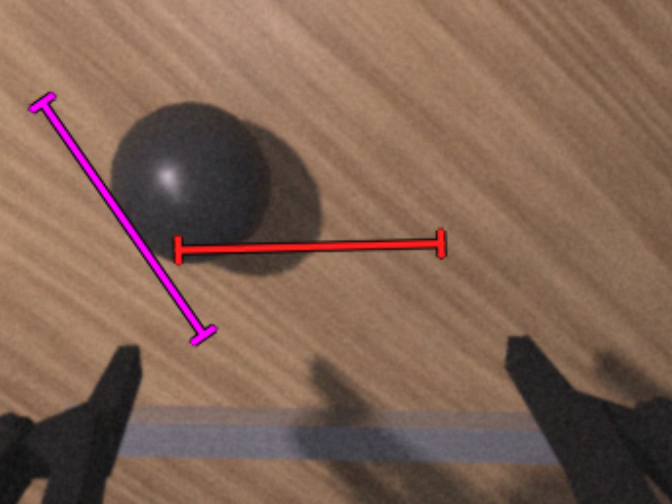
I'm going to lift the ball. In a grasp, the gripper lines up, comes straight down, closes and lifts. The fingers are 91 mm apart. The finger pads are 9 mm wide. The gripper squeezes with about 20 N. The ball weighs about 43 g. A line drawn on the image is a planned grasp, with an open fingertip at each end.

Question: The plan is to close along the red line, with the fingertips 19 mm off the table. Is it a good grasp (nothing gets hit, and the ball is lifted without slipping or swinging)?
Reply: No.
